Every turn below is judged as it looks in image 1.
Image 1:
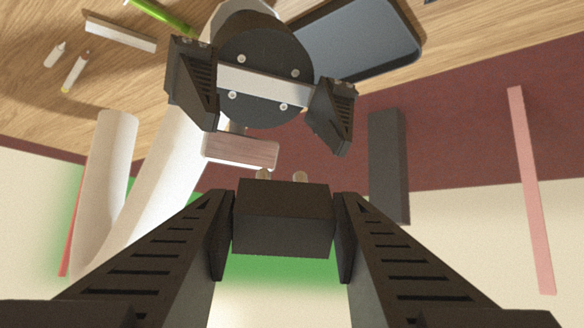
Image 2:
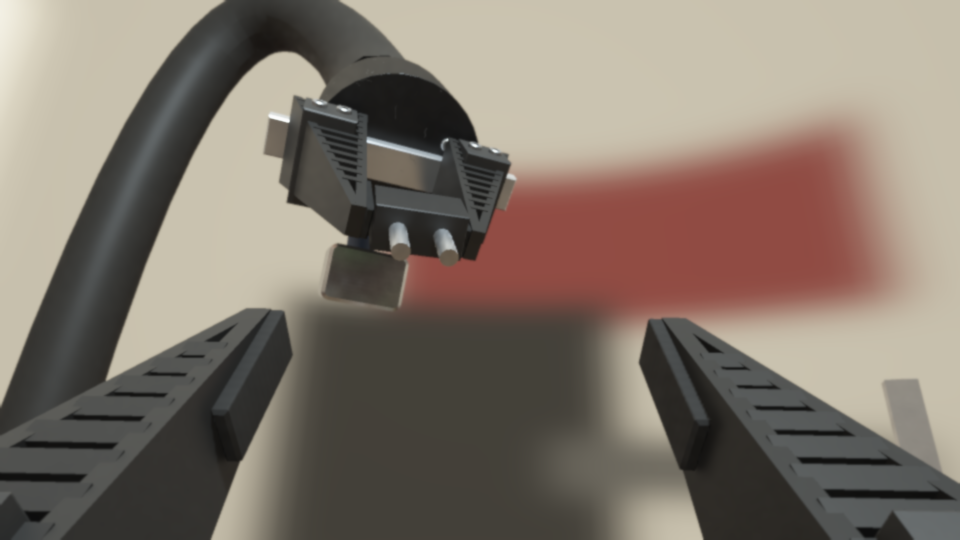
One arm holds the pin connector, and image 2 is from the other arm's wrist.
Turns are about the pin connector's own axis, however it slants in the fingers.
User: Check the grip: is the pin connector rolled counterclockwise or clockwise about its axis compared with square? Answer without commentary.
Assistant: clockwise
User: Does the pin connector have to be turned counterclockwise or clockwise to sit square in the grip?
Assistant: counterclockwise
